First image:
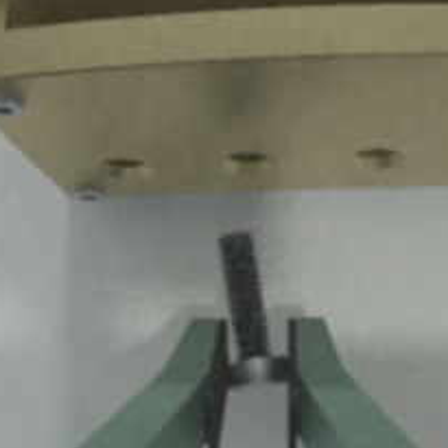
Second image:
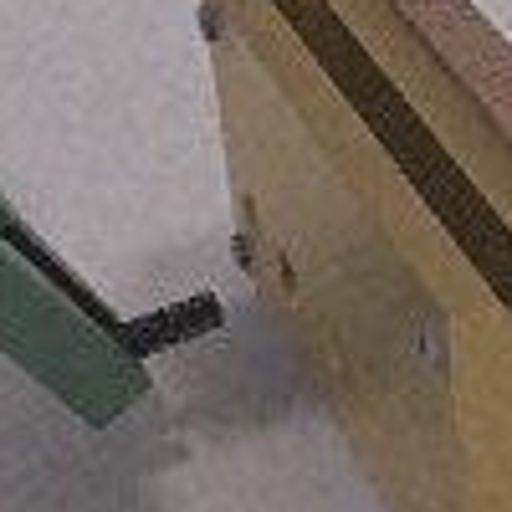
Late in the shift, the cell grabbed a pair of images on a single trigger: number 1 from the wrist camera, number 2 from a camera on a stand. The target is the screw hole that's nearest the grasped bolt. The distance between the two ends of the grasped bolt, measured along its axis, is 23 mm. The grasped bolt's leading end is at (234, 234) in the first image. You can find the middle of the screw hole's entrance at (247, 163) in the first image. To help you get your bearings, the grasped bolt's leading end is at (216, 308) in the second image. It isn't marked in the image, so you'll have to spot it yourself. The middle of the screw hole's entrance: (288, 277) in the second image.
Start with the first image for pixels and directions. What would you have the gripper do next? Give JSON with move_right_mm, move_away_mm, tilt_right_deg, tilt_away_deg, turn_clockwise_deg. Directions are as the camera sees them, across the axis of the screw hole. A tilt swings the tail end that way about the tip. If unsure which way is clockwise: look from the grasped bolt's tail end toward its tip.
{"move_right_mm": 1.9, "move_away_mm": -3.5, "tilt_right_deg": -9, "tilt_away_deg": -3, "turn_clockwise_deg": 0}
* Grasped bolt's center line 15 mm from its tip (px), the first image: (250, 331)
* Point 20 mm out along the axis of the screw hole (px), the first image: (247, 293)
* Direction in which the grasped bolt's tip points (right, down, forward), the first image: [-0.16, -0.97, 0.17]
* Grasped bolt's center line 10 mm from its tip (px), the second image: (151, 333)
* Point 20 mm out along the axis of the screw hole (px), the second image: (149, 311)
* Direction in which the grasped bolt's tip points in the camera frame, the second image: [0.88, -0.36, 0.30]
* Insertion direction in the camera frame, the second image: [0.95, -0.23, 0.21]
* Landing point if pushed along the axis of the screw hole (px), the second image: (286, 291)
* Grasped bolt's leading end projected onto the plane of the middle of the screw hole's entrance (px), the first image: (235, 171)
